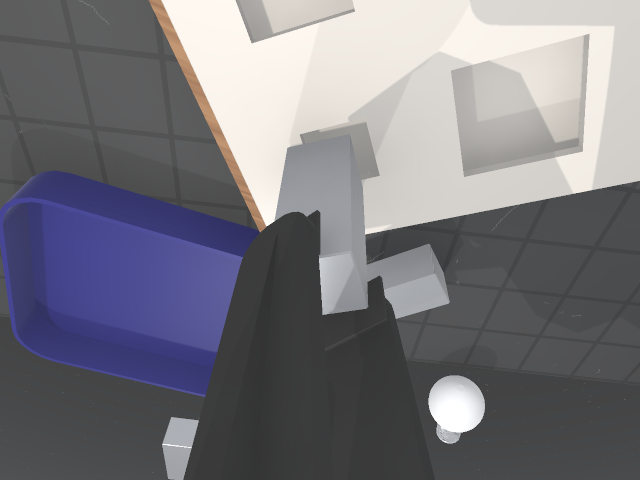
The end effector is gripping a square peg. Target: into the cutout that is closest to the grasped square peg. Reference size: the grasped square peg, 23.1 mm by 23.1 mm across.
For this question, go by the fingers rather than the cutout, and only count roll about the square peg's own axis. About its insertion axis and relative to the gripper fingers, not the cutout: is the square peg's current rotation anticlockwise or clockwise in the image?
clockwise

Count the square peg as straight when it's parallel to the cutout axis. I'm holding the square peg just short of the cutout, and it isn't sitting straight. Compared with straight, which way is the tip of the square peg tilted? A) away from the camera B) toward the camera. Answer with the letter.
B

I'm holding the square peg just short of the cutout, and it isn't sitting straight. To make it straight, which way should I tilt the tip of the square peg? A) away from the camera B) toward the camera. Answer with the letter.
A

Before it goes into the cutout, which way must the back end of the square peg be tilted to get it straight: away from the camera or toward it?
The back end must be tilted 2° toward the camera.

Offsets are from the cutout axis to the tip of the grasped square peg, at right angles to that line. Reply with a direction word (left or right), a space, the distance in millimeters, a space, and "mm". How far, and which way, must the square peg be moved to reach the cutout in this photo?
right 5 mm

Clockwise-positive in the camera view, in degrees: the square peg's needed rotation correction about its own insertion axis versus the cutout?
-2°

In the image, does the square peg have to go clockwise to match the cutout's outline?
No.

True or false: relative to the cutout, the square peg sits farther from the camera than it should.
True

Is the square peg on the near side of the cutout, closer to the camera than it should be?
No
